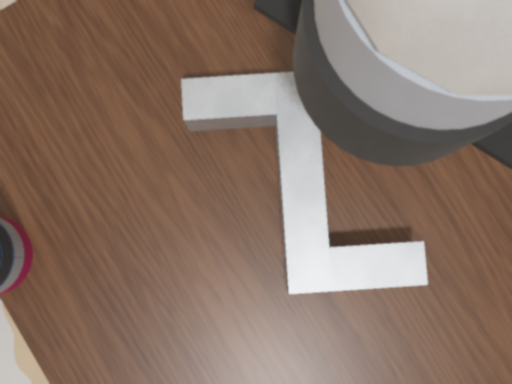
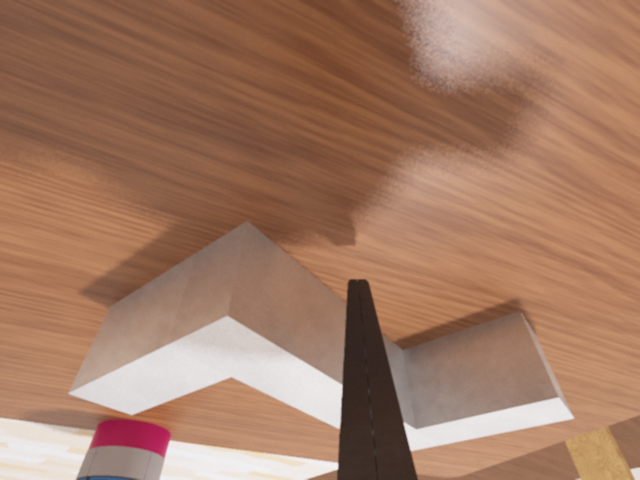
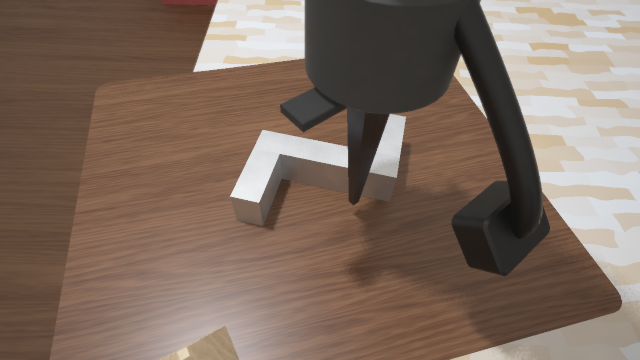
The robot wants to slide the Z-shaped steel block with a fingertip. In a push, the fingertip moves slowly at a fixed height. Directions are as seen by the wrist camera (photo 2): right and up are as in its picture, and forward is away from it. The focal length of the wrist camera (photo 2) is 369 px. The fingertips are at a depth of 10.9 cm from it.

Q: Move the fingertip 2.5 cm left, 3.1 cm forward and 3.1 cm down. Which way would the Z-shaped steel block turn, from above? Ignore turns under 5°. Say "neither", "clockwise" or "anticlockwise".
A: anticlockwise

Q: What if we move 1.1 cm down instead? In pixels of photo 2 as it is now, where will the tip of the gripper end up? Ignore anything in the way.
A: [357, 319]

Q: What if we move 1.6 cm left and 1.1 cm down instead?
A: [302, 320]

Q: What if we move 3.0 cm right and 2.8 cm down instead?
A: [457, 379]

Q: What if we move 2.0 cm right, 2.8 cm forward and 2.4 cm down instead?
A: [404, 339]
